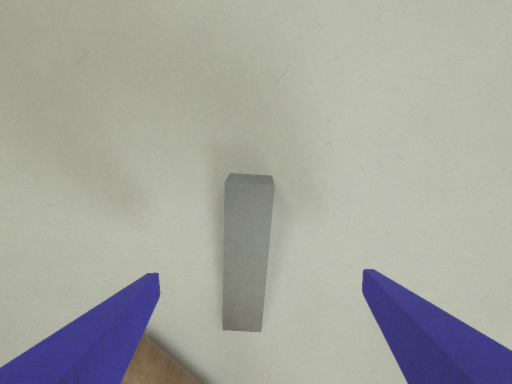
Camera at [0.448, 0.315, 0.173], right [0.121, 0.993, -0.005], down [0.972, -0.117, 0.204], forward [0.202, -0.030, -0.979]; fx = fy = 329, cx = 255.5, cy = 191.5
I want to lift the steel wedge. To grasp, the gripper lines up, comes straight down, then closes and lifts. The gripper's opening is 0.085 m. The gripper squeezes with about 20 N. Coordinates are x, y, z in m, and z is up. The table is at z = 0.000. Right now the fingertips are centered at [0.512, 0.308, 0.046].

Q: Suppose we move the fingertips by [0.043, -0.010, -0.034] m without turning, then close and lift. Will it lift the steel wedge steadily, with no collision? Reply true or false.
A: false
